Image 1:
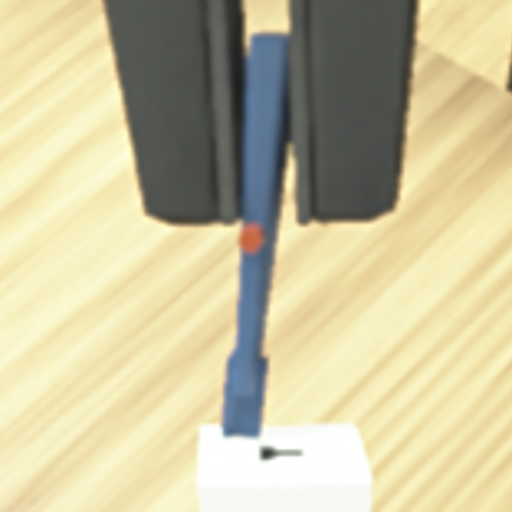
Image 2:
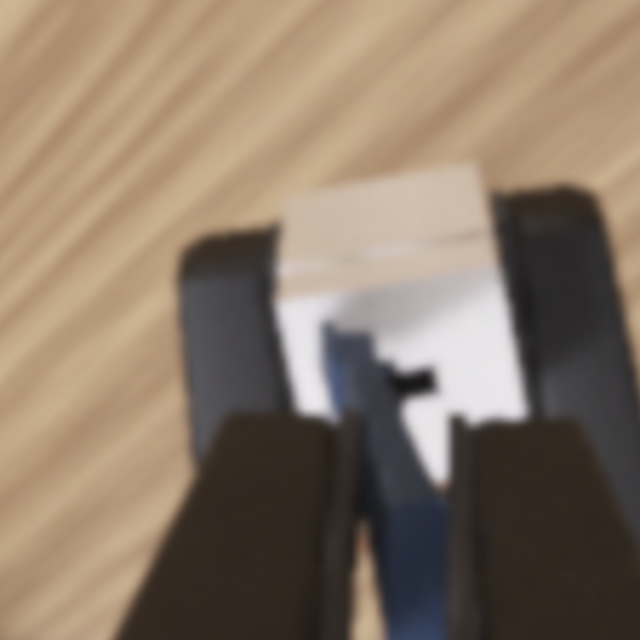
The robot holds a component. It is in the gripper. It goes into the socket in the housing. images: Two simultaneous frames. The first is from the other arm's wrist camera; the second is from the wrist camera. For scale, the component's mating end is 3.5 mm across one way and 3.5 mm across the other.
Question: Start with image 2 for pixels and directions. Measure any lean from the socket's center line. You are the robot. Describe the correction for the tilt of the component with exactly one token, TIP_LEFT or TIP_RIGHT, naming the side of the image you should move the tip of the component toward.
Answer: TIP_RIGHT

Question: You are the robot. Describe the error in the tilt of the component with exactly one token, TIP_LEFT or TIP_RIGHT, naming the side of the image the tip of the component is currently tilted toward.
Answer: TIP_LEFT

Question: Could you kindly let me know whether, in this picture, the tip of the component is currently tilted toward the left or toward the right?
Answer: The tip is tilted toward the left.

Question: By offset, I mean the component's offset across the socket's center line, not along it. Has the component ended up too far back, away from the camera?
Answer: No

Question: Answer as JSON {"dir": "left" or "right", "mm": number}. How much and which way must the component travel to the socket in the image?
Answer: {"dir": "right", "mm": 4.0}
